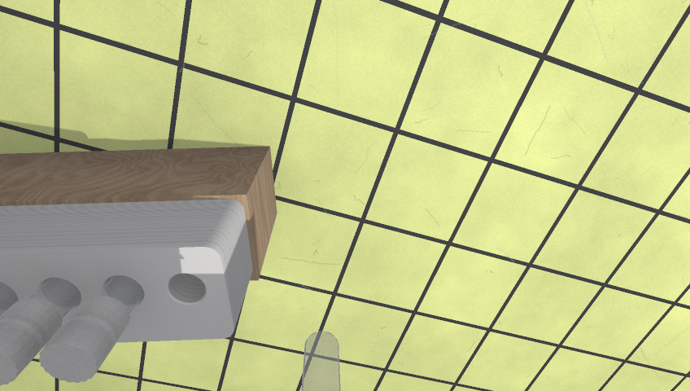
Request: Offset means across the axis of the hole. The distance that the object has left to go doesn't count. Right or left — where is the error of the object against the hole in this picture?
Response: Right
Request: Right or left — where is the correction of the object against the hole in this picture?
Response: Left
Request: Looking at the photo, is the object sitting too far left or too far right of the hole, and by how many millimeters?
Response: Too far right, 38.1 mm
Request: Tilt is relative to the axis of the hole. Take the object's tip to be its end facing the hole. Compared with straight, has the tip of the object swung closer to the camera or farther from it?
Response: farther
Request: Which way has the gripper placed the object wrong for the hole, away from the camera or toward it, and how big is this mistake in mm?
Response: Away from the camera, 4.0 mm.
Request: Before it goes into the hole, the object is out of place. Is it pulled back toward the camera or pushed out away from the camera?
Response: Pushed out
